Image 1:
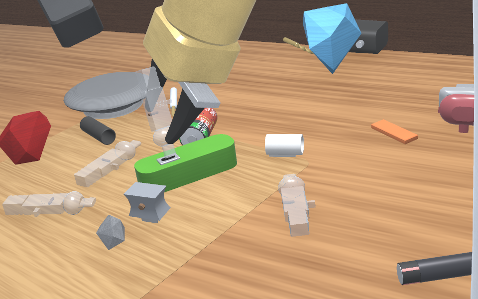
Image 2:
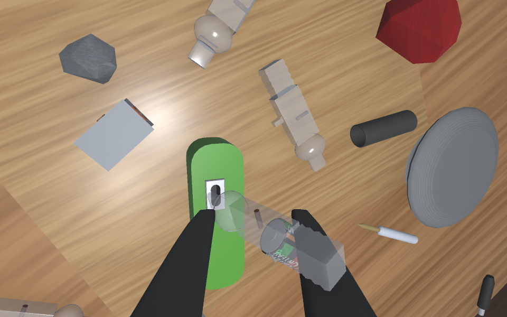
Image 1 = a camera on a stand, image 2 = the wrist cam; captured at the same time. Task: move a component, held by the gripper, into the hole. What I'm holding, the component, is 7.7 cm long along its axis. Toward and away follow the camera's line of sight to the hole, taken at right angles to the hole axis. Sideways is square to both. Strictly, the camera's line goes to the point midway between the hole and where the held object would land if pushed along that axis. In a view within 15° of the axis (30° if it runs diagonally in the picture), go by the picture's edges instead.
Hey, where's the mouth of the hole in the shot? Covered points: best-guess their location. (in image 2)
[215, 195]
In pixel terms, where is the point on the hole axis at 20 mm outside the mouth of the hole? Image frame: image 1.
[164, 137]
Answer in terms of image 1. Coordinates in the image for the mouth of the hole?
[168, 158]
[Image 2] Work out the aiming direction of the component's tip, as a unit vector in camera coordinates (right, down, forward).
[-0.66, -0.18, 0.73]
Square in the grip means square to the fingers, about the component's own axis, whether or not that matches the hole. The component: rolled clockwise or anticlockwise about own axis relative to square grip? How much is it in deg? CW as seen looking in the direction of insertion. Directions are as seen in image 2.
17° anticlockwise
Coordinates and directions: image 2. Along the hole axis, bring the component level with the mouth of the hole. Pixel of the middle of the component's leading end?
[211, 199]
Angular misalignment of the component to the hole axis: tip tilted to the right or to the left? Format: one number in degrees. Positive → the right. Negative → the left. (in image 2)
-19
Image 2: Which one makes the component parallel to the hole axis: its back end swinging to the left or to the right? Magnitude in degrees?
19° left
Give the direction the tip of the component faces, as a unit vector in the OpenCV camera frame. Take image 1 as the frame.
[0.27, 0.95, 0.14]
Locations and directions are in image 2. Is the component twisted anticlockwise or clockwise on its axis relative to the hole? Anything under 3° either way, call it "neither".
Anticlockwise
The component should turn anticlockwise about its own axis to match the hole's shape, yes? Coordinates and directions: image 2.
No
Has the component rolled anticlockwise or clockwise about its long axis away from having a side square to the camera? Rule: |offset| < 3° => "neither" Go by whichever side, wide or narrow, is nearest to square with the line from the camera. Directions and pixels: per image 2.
Clockwise
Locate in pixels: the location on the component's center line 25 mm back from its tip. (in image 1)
[162, 128]
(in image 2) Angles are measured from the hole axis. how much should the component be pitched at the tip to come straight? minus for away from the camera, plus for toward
-10°
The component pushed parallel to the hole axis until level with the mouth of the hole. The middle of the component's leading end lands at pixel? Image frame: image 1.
[171, 158]
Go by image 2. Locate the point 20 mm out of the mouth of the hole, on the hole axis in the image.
[224, 209]
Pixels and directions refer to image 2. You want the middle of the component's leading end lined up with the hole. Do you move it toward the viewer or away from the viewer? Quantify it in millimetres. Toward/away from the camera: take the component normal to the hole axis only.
0.3 mm toward
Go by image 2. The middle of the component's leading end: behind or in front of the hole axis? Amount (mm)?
0.3 mm behind
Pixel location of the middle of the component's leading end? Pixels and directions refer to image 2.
[211, 200]
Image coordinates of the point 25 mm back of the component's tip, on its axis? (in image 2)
[240, 216]
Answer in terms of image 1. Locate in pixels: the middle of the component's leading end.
[170, 156]
